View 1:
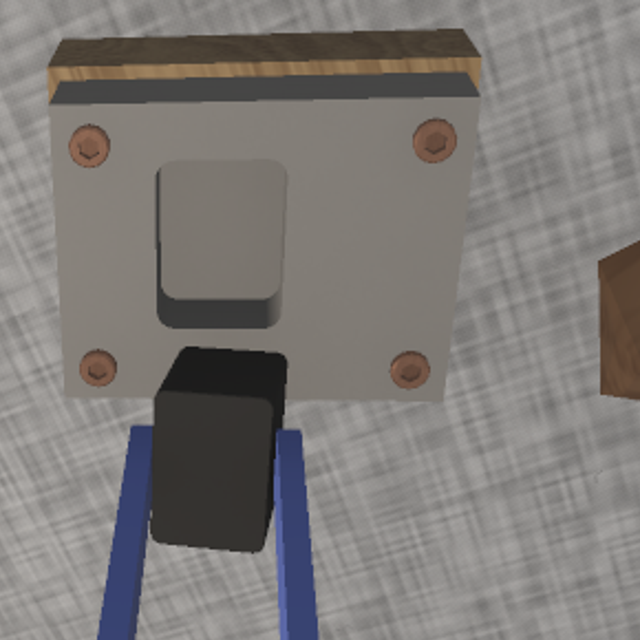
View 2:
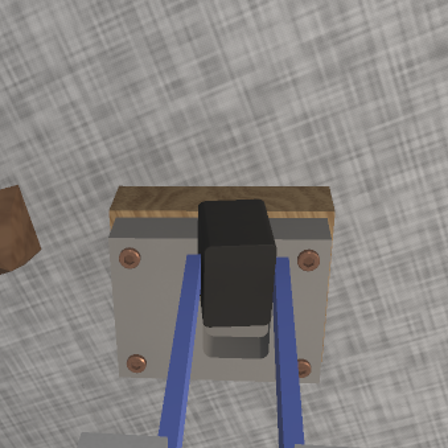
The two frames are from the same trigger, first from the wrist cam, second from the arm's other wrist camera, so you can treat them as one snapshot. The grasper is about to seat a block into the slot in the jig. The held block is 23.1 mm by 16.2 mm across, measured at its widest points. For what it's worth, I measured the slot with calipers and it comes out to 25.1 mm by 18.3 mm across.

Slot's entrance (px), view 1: (219, 247)
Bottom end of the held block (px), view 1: (229, 422)
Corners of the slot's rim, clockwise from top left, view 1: (155, 160), (288, 158), (280, 328), (157, 328)
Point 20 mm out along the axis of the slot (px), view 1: (217, 302)
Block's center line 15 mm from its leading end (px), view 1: (215, 459)
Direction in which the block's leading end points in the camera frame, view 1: [0.24, -0.42, 0.87]
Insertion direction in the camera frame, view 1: [0.12, -0.54, 0.83]
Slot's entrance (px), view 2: (236, 320)
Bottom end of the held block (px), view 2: (230, 240)
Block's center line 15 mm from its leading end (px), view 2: (236, 274)
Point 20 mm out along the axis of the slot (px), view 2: (234, 361)
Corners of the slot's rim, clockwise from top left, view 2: (202, 278), (272, 280), (268, 359), (203, 357)
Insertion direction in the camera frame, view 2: [0.12, -0.52, 0.85]
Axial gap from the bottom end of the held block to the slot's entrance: 0.42 cm
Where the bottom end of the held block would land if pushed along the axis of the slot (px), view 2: (230, 233)
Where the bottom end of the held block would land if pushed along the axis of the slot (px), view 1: (229, 409)
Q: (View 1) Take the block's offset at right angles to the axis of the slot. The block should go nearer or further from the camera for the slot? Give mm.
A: Nearer, 26.0 mm.
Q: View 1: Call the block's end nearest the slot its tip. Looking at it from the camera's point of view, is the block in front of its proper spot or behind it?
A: behind
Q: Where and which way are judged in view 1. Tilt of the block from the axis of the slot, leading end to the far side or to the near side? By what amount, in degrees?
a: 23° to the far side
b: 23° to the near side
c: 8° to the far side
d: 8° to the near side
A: c
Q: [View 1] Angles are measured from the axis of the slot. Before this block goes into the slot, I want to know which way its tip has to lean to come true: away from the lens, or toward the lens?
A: Toward the lens
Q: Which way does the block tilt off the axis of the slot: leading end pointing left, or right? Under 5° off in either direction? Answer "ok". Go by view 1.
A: Right
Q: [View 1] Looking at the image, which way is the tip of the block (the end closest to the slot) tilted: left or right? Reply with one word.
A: right
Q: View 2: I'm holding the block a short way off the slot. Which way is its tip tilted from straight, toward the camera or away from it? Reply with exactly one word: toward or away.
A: toward
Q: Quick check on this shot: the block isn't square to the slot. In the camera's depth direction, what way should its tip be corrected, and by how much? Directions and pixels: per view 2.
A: Away from the camera, 7°
